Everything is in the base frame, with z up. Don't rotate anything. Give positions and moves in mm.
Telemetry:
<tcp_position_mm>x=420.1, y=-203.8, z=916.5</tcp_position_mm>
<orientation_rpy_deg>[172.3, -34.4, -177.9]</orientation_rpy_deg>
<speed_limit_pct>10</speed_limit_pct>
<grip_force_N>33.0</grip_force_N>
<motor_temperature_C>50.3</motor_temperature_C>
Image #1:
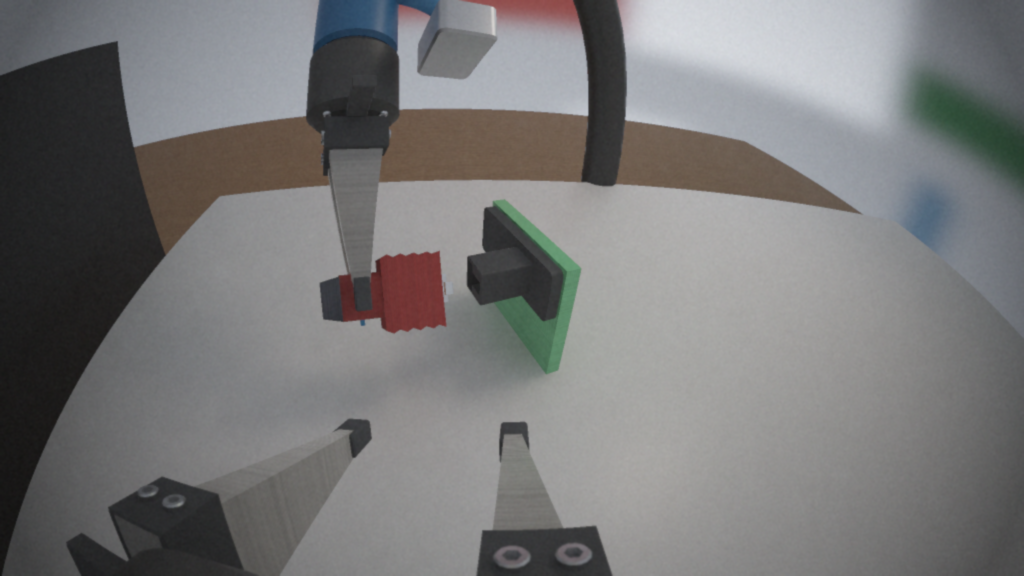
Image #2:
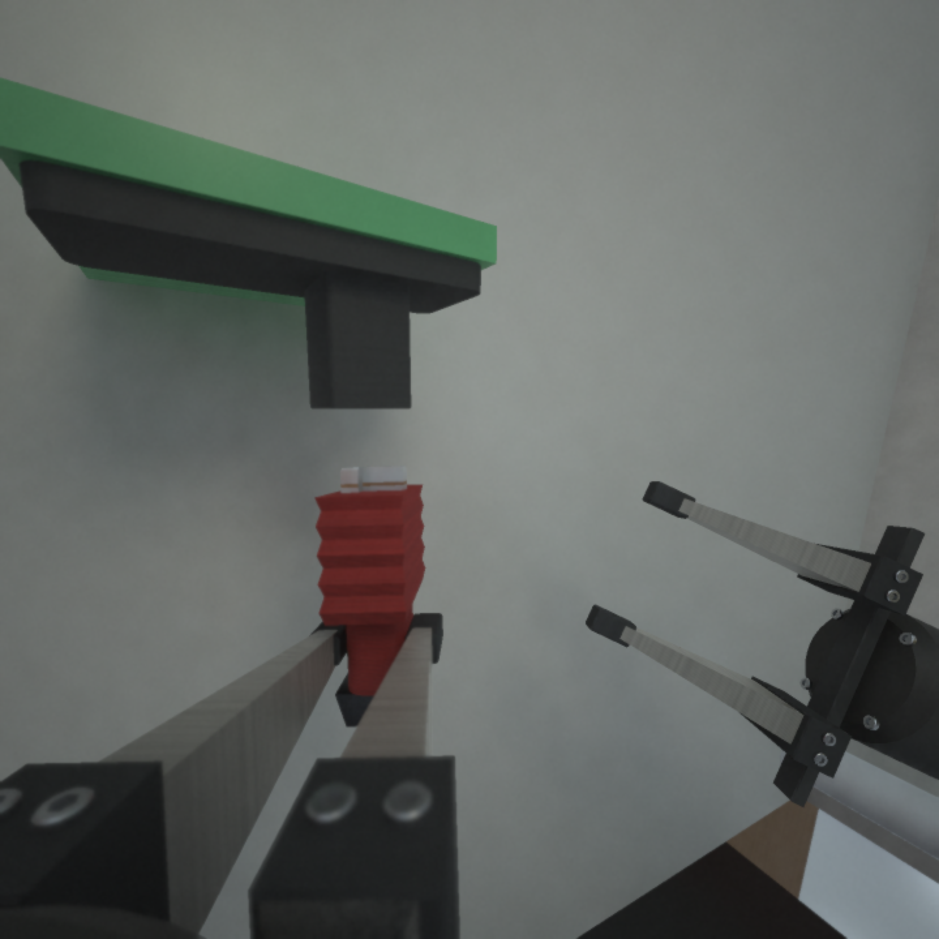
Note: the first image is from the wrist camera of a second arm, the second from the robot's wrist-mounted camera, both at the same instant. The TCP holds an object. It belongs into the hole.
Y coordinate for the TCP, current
-203.8 mm
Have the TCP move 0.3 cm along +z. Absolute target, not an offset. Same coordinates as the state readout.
x=420.1, y=-203.8, z=919.5
